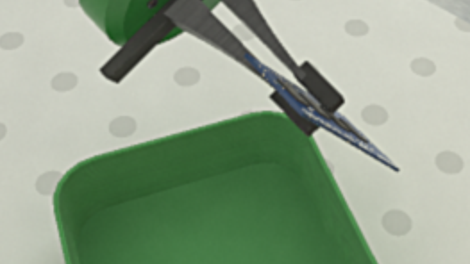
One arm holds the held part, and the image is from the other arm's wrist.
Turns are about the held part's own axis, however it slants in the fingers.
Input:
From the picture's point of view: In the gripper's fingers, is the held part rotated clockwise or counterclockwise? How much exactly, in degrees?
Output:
Counterclockwise, 9.8°
